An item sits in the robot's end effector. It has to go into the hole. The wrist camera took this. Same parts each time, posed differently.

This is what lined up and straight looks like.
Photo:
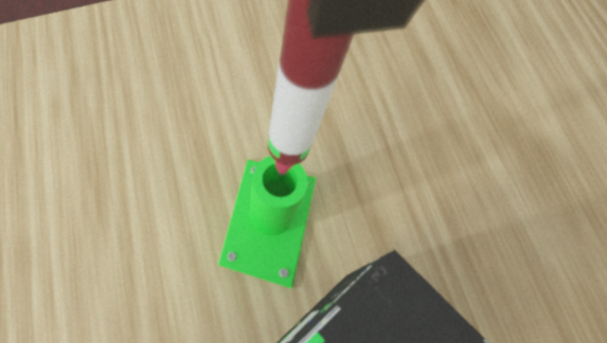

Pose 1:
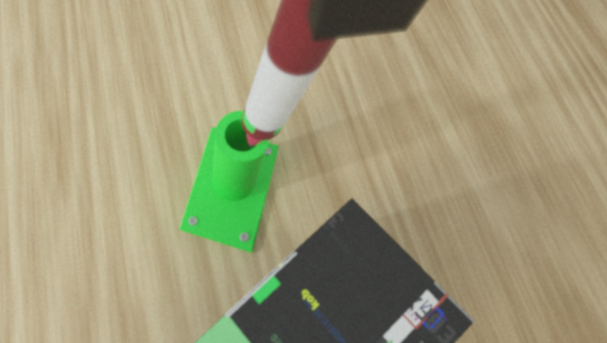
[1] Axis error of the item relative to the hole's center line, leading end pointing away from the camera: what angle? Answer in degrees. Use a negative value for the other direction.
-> 5
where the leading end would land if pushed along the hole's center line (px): (250, 145)
